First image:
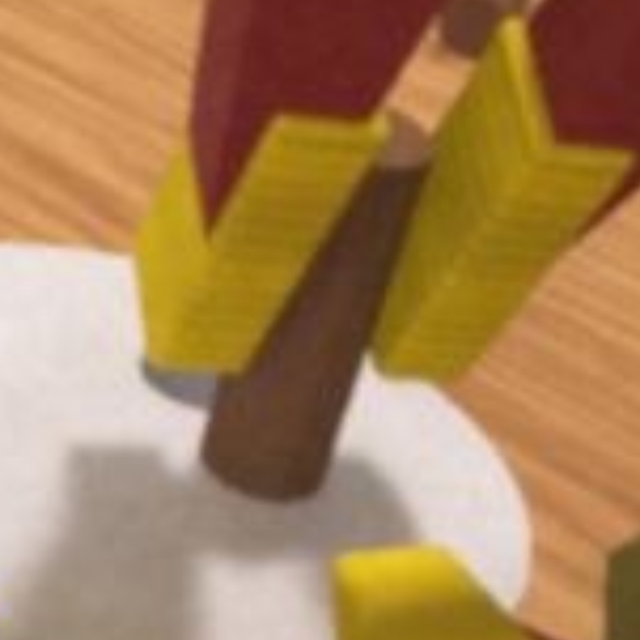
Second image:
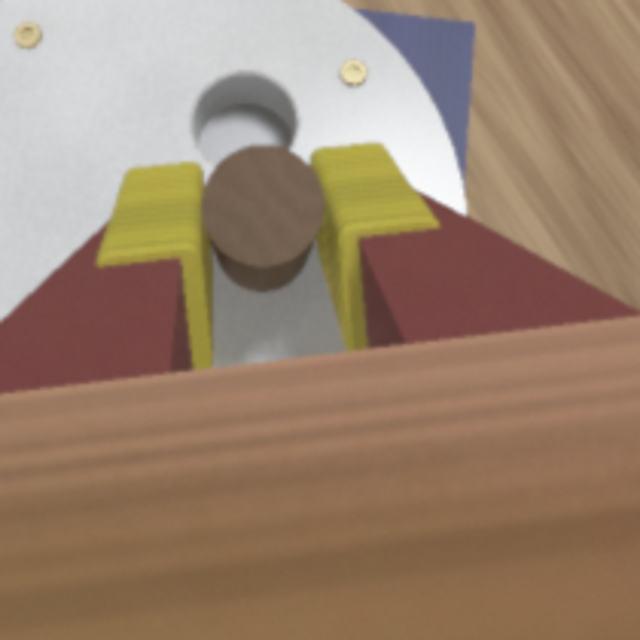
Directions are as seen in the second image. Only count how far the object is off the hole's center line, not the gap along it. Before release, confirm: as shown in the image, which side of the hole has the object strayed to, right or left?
Right
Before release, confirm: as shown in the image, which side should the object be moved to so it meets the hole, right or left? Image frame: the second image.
Left
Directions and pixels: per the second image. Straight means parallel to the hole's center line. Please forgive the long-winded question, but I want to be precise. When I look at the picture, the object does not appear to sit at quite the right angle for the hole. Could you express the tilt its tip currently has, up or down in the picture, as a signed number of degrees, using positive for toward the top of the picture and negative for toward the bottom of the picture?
+5°
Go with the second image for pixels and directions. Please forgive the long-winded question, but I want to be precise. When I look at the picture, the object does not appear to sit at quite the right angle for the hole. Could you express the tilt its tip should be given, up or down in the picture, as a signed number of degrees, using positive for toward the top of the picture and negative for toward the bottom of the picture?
-5°
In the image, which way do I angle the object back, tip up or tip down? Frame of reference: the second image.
Tip down
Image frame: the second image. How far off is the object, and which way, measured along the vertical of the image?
18.4 mm toward the bottom
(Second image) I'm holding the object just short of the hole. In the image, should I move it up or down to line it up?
up
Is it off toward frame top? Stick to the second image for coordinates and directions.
No
